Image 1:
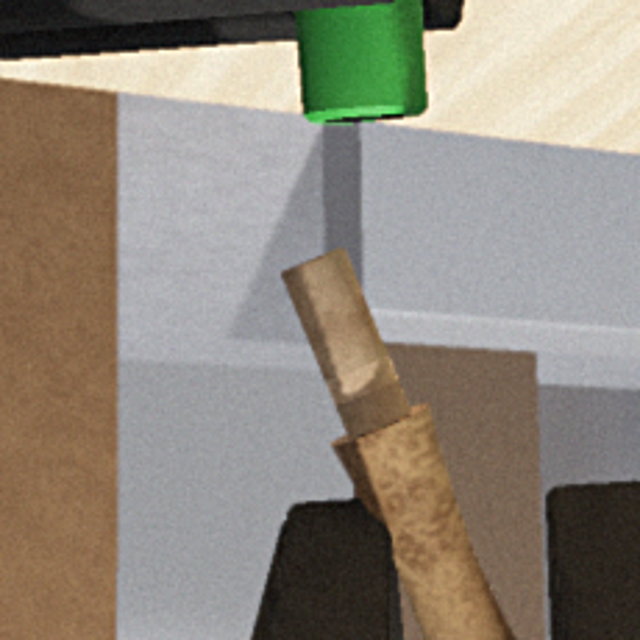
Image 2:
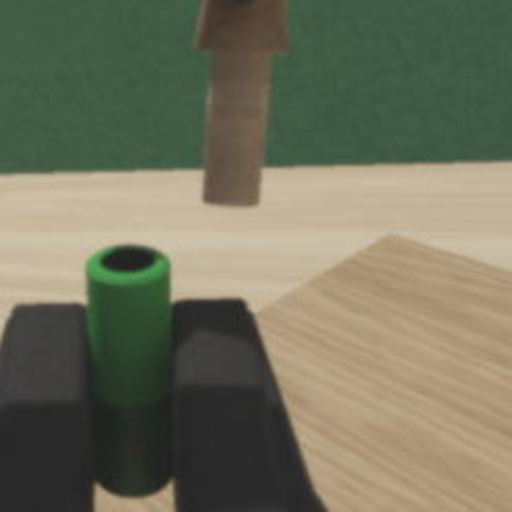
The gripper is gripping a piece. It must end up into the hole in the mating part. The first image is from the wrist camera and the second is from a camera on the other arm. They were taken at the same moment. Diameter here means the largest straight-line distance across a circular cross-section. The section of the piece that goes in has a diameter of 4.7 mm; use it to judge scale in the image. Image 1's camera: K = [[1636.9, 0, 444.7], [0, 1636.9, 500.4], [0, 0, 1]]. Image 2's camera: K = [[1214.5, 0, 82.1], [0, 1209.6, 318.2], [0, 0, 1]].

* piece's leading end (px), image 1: x=311, y=259
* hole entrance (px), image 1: x=366, y=118
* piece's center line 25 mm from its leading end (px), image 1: x=450, y=594
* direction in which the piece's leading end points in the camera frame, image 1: [-0.37, -0.91, -0.16]
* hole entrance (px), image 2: x=127, y=260
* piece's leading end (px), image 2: x=230, y=204
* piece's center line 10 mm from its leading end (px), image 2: x=239, y=78
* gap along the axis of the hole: 8.4 mm
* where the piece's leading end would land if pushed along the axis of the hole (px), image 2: x=228, y=295
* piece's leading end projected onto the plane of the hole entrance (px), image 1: x=301, y=133

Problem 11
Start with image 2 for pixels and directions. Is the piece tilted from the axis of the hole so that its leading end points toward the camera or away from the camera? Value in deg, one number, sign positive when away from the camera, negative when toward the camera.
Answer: -18

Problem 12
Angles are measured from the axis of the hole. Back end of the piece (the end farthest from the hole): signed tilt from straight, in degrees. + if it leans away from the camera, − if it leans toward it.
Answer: 18°

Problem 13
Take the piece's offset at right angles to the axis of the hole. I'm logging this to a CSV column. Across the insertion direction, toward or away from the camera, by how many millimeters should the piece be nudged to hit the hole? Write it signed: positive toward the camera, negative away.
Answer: -6.7

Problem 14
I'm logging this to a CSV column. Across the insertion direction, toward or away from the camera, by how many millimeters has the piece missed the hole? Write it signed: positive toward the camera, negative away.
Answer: 6.7

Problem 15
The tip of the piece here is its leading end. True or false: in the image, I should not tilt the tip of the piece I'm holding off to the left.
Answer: True

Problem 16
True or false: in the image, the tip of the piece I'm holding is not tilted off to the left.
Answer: False

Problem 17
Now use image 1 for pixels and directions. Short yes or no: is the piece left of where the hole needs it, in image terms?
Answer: Yes
